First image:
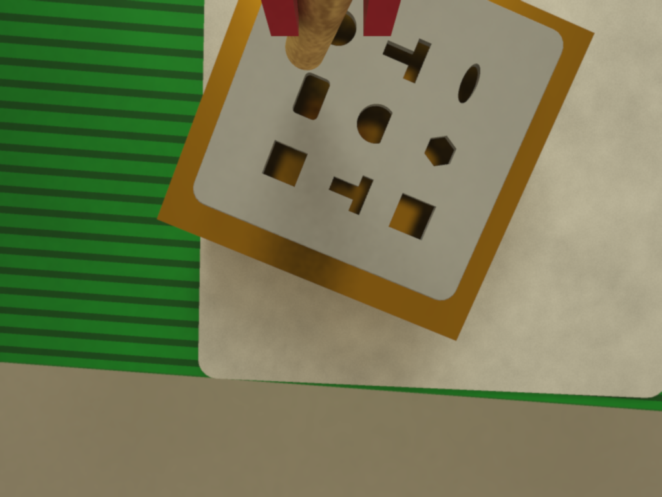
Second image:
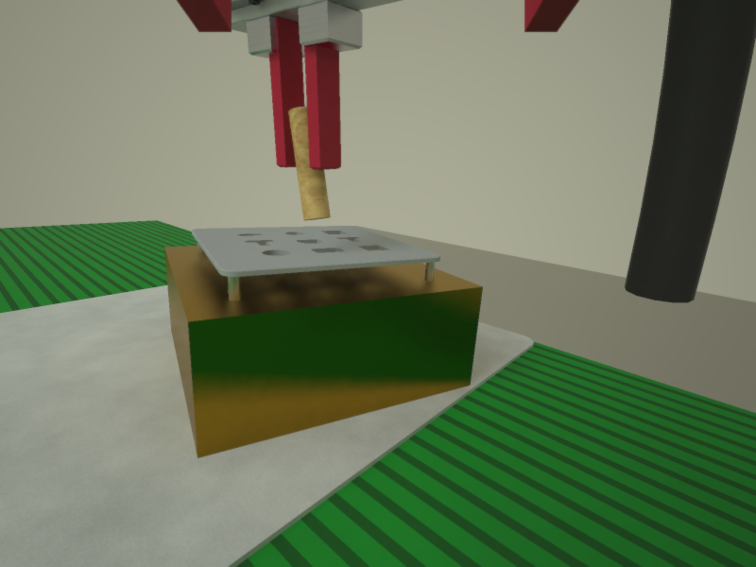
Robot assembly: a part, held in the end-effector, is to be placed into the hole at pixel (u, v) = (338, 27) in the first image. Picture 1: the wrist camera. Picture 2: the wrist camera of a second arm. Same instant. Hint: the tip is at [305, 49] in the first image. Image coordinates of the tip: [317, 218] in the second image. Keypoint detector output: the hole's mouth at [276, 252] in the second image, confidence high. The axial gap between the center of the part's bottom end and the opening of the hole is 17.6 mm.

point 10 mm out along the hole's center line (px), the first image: [339, 11]
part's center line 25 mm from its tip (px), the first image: [320, 7]
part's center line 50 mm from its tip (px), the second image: [303, 117]
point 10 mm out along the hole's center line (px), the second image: [276, 233]
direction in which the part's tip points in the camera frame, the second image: [0.12, 0.99, 0.11]
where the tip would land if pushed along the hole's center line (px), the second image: [316, 252]
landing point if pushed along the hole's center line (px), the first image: [308, 71]
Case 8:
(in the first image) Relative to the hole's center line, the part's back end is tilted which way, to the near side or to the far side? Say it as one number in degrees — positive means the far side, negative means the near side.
-1
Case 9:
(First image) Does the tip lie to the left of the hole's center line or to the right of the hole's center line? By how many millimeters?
left, 12.4 mm
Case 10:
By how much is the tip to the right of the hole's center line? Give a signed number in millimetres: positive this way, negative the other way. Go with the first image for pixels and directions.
-12.4
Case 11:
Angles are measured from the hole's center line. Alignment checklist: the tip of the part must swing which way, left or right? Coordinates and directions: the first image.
right
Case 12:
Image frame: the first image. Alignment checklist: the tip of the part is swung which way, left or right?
left
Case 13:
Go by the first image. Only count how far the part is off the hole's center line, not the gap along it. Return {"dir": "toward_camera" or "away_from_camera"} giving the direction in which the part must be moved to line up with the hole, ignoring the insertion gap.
{"dir": "away_from_camera"}
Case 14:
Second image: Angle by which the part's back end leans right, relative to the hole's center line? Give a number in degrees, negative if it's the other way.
-8
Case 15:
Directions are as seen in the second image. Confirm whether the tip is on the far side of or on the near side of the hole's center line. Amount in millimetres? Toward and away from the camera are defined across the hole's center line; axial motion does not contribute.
far side, 2.0 mm
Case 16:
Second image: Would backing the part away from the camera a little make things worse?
Yes
